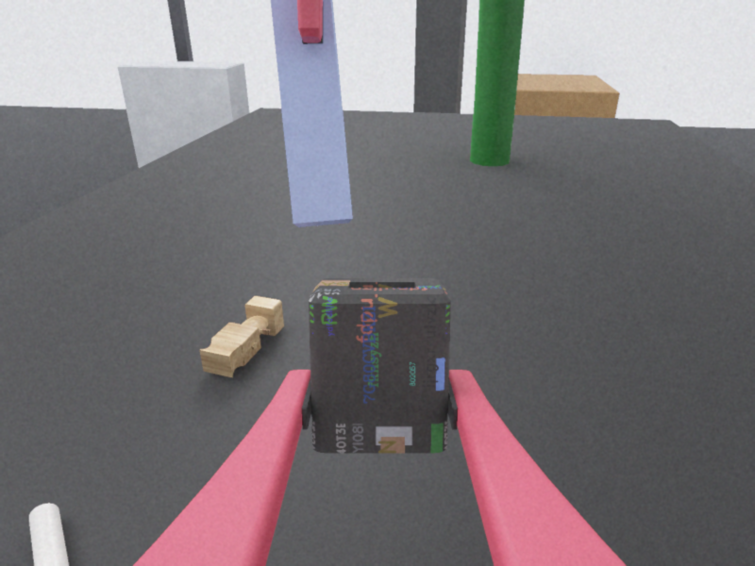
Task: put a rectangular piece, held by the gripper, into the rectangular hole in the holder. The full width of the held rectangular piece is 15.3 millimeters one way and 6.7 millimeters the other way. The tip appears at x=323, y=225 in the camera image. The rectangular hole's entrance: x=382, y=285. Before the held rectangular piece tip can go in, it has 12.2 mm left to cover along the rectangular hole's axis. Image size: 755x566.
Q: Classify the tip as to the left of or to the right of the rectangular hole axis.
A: left
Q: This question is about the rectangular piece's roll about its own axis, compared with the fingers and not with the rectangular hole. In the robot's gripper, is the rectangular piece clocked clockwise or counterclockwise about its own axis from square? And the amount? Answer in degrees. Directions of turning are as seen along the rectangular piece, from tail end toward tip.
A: 0°
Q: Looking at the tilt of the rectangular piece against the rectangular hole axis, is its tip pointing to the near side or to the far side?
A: near side
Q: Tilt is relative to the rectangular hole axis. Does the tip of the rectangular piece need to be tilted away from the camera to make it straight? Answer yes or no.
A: yes
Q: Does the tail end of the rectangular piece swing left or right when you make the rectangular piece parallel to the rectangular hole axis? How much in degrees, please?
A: 5° right
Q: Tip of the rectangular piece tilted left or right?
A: Right
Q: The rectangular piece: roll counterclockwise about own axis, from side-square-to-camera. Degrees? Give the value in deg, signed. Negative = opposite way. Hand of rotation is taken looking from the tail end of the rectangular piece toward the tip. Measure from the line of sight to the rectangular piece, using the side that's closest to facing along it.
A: -7
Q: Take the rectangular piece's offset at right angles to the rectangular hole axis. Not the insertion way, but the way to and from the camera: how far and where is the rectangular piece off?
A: 22 mm too far from the camera
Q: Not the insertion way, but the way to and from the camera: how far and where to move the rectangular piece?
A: 22 mm closer to the camera
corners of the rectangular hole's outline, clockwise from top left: x=349, y=281, x=414, y=281, x=416, y=288, x=347, y=288
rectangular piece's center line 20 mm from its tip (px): x=316, y=150
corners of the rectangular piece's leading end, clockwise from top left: x=298, y=227, x=347, y=223, x=348, y=222, x=301, y=227
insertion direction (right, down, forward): [0.00, 0.98, 0.21]
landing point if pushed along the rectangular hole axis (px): x=324, y=269
